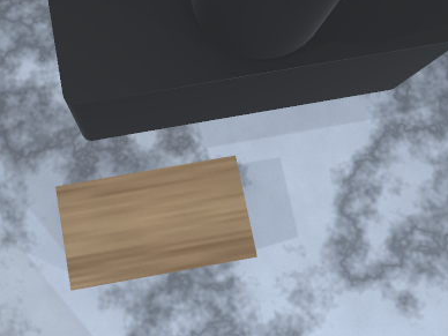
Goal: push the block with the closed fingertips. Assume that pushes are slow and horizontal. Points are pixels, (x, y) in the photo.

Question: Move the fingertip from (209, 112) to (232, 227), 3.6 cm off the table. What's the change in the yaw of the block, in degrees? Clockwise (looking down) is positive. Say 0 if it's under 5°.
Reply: 36
